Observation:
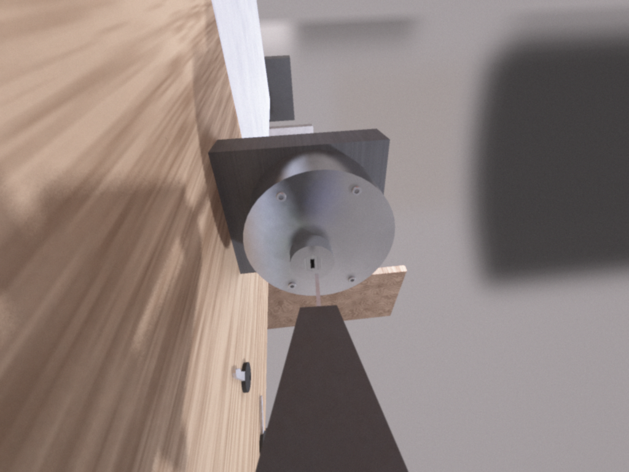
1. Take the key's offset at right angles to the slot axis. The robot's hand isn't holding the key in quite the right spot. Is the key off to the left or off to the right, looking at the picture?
It's off to the right.
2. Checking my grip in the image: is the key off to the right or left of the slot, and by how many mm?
Right, 1.5 mm
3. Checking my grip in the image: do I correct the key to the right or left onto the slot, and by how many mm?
Left, 1.5 mm
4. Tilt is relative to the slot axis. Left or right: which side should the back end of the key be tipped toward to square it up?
Right
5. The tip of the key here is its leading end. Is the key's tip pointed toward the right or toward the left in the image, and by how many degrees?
Toward the right, 3°
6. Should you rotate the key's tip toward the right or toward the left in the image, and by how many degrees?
Toward the left, 3°
